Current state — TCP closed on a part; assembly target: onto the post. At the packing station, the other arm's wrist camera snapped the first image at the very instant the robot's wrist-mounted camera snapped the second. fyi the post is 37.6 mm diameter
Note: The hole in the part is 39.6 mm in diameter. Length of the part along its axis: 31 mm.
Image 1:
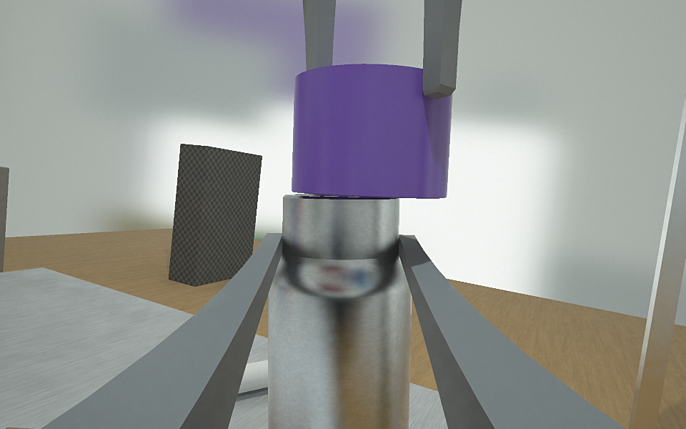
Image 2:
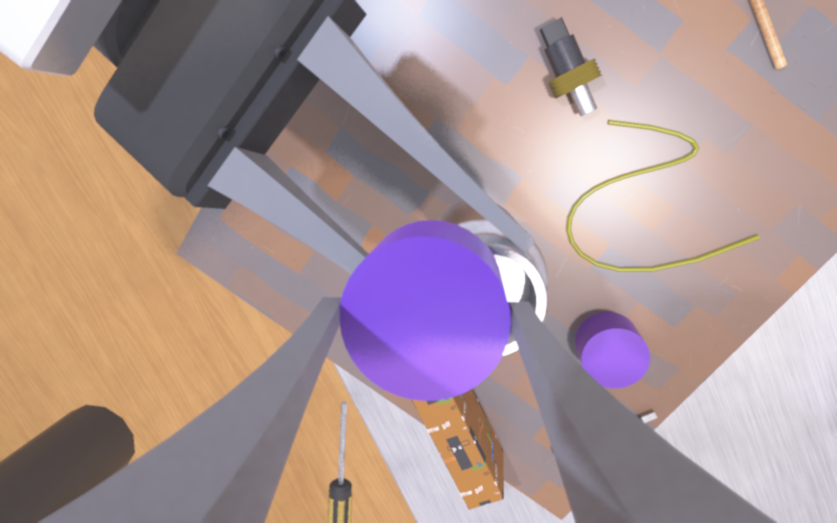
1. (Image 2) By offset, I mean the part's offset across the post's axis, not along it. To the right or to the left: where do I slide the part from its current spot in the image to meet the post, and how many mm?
To the right, 17 mm
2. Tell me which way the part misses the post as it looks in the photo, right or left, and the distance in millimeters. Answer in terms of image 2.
Left, 17 millimeters
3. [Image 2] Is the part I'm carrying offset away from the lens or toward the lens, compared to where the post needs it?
It's offset toward the lens.
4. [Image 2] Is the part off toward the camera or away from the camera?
toward the camera
